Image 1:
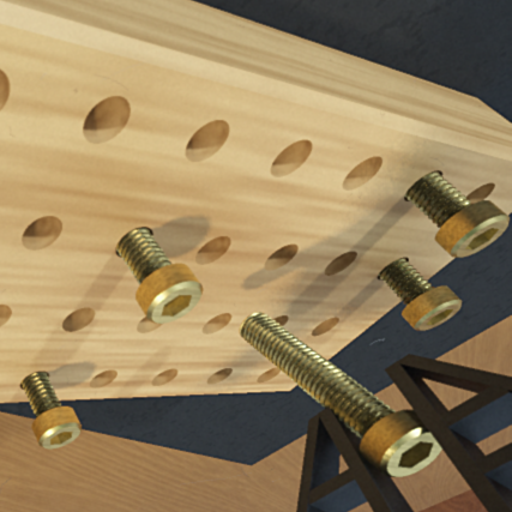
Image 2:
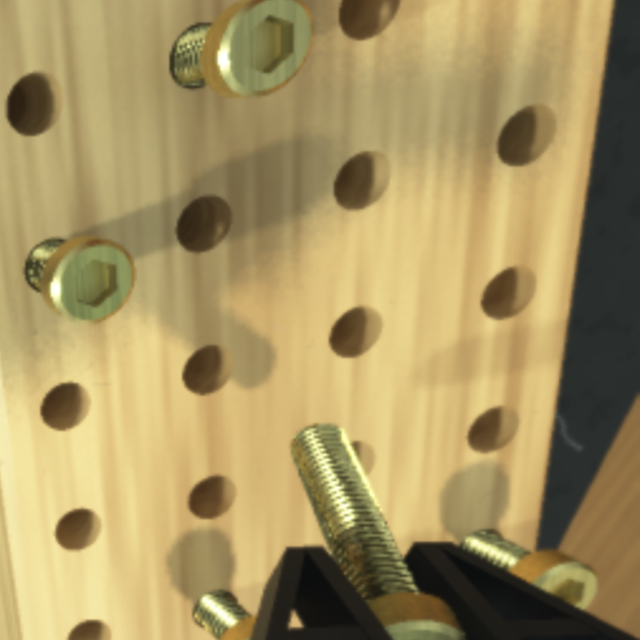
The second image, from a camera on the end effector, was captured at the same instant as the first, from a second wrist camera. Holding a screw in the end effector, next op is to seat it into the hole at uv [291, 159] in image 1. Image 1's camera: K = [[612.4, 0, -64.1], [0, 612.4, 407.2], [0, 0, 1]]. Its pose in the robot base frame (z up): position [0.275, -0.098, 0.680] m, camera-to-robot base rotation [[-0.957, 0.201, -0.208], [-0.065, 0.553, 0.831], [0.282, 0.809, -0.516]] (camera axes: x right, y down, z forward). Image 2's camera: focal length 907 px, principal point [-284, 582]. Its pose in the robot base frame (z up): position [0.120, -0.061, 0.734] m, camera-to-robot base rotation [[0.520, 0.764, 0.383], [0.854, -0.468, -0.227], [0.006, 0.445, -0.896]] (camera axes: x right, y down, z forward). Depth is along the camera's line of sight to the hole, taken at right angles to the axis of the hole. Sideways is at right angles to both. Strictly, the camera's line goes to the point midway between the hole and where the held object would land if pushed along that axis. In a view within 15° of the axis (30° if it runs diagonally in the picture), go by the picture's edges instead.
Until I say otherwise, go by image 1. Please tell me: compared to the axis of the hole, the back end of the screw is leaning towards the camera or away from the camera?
towards
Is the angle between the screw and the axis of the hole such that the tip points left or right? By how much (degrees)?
12° left
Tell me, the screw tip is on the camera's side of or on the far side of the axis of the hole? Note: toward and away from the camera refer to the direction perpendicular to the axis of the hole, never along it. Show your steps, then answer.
Image 1: tip at [252, 325], hole at [291, 159]
Image 2: tip at [316, 441], hole at [78, 529]
Let g be the gap along the axis, d the offset away from image 1's camera, and s the offset to the right in image 1
s ≈ -20.4 mm
In image 1 it looks 18.9 mm out along the axis: 0.83 g + 0.55 d + 0.06 s = 18.9
In image 2 it looks 9.9 mm out along the axis: 0.52 g - 0.5 d - 0.69 s = 9.9
Solving: g = 11.1 mm, d = 19.9 mm
Answer: far side
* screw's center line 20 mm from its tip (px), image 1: [325, 383]
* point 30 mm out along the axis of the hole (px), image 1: [420, 292]
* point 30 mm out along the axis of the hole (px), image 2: [172, 631]
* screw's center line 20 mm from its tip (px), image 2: [358, 540]
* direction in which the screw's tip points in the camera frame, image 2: [0.24, -0.66, 0.71]
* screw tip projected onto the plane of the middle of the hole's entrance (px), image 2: [268, 417]
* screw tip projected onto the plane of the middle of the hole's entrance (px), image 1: [222, 284]
